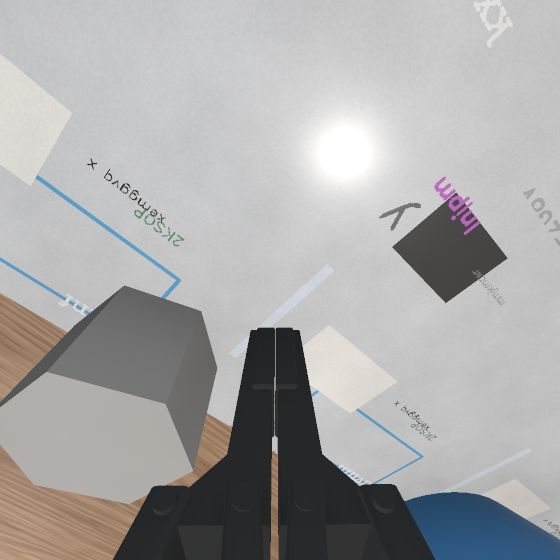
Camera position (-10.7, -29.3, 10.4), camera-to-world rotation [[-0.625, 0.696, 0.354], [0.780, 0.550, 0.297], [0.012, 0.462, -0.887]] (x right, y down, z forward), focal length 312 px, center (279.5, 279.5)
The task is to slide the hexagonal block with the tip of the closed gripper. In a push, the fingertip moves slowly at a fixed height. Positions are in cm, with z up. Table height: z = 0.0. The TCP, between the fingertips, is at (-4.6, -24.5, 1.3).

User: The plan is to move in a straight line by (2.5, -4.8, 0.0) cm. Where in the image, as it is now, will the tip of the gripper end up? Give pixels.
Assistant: (124, 328)

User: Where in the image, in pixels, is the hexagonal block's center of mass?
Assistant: (126, 388)

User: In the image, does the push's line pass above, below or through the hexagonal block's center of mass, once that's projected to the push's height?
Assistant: Above it

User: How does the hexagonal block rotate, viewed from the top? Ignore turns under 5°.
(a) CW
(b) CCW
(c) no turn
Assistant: b
